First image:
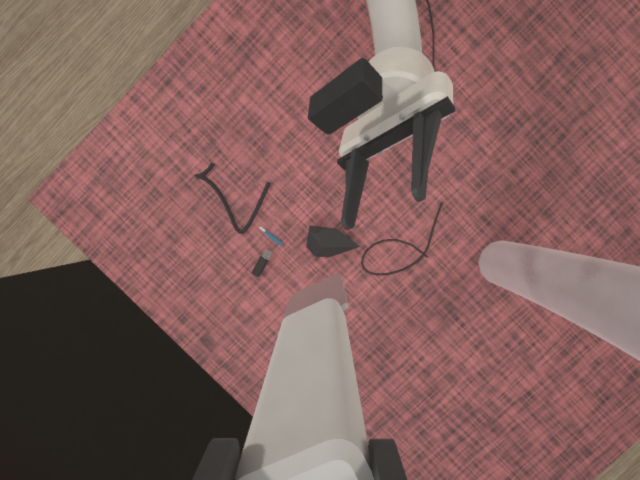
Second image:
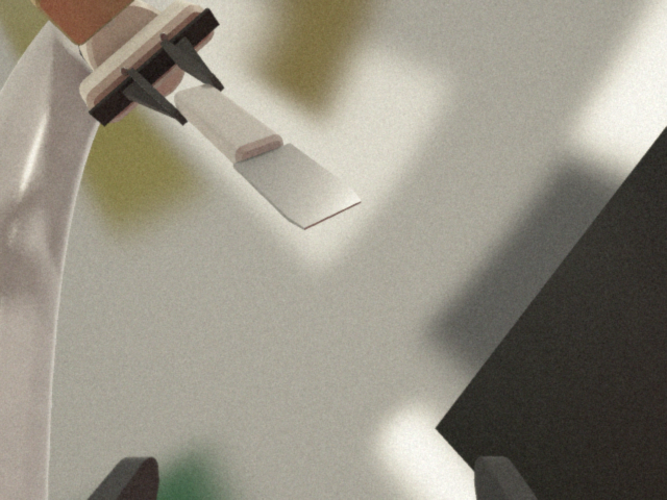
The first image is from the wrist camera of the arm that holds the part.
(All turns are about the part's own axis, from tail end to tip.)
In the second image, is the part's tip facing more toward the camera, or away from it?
toward

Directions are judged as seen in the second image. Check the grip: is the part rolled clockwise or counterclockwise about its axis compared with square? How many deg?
25° clockwise

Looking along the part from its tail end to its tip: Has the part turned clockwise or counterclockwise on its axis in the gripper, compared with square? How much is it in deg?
25° counterclockwise

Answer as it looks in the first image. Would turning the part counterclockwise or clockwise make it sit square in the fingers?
clockwise
